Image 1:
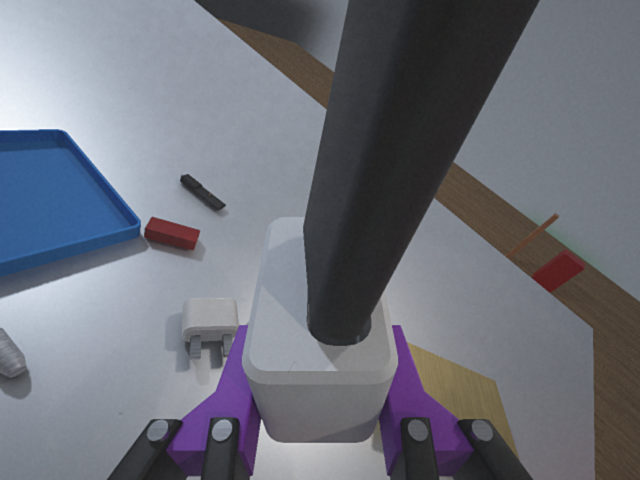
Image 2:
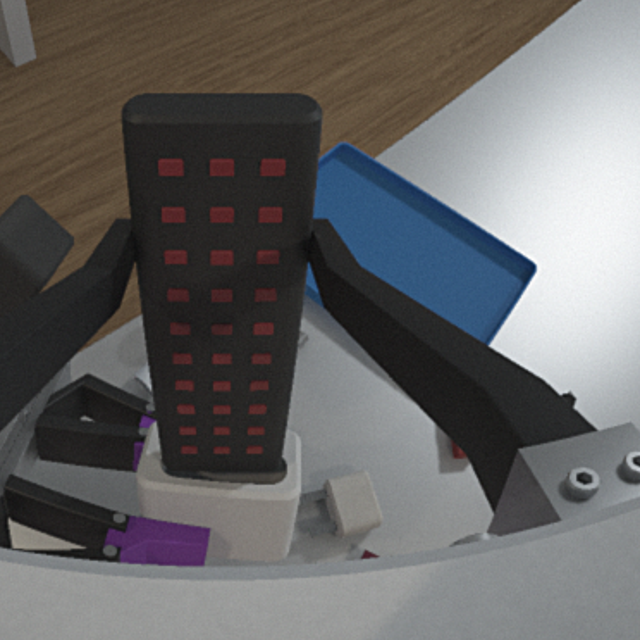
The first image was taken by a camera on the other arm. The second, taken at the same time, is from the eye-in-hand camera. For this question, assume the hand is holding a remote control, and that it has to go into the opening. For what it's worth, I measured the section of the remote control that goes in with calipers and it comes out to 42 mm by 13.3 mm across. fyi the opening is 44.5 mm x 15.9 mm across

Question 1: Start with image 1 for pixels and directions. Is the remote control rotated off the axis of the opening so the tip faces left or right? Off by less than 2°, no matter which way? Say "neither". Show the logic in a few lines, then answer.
Tip at [328, 271]
50 mm back along its center line: [390, 77]
If it were straight, that would be at [334, 70]
The difference has a component of 56.5 px right
At about 6.01 px/mm, that's 56.5 / 6.01 = 9.4 mm
Its back end leans asin(9.4 / 50) = 11° that way, so its tip points left
So: left
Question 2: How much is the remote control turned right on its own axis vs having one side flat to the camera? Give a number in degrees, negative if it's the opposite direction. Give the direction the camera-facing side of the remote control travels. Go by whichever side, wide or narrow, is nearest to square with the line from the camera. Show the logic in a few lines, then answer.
Across its tip, its midline runs from [309, 270] to [347, 272]
Square to the camera, that would run from [310, 265] to [347, 277]
So it's rolled about 20° right
So: 20
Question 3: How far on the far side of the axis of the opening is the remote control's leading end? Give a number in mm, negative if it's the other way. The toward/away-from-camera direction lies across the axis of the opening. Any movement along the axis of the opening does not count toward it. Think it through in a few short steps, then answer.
Image 1: tip at [328, 271], opening at [336, 272]
Image 2: tip at [221, 457], opening at [223, 465]
Let g be the gap along the axis, d the offset away from image 1's camera, and s the offset to the right in image 1
s ≈ -2.1 mm
In image 1 it looks 0.2 mm out along the axis: 0.67 g + 0.75 d + 0.01 s = 0.2
In image 2 it looks -0.8 mm across the axis (right is positive): 0.99 d - 0.12 s = -0.8
Solving: g = 1.5 mm, d = -1.1 mm
So: -1.1
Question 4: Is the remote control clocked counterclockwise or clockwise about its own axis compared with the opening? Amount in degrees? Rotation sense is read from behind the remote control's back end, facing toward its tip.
counterclockwise, 5°
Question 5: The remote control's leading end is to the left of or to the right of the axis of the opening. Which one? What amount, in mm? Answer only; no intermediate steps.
left, 2.1 mm
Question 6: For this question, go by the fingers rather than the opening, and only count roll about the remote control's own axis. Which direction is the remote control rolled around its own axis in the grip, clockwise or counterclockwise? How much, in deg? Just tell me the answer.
0°
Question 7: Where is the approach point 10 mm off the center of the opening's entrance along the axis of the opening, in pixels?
[337, 246]
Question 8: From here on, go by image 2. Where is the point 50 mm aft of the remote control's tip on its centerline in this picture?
[221, 373]
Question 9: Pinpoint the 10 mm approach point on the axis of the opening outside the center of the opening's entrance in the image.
[224, 447]
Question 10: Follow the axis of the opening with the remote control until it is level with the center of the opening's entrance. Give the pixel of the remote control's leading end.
[221, 460]
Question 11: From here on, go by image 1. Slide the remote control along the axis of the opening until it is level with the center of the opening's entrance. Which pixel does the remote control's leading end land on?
[328, 275]
